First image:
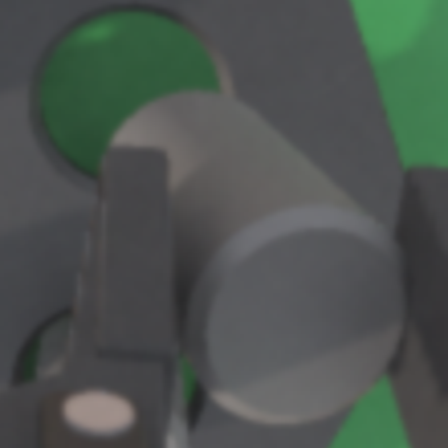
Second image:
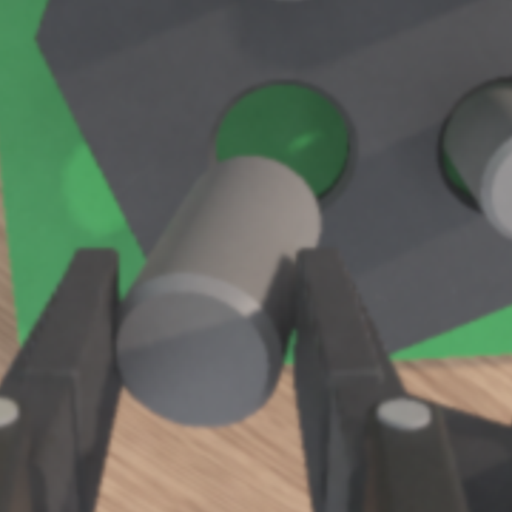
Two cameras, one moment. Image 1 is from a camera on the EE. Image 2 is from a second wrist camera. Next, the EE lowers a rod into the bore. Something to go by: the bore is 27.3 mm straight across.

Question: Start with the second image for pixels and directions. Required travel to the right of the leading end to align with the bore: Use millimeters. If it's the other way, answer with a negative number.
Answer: 7
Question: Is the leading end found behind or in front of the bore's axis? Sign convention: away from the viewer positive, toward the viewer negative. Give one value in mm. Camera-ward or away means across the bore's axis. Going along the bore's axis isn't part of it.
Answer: -1
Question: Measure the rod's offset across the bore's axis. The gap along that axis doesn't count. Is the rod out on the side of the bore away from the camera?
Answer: No
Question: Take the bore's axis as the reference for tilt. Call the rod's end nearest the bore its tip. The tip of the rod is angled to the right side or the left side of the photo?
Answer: It is angled to the right side.
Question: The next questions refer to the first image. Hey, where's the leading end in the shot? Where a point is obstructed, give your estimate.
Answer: (188, 175)
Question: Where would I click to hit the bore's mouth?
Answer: (130, 103)
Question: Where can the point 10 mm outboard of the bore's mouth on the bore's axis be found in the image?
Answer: (131, 120)
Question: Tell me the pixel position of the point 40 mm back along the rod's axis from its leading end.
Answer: (281, 292)
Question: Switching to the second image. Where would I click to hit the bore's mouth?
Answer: (283, 152)
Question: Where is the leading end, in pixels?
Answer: (253, 217)
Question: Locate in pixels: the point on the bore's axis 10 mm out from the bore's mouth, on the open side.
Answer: (286, 169)
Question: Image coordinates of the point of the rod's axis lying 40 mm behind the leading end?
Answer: (204, 329)
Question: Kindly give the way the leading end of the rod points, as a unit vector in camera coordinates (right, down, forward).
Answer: [0.19, -0.32, 0.93]
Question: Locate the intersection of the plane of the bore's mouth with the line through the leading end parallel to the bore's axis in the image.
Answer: (248, 151)
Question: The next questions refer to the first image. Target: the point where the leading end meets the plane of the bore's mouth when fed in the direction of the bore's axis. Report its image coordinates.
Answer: (177, 108)
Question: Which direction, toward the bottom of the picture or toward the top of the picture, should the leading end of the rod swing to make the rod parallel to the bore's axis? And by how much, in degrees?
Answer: Down, 1°
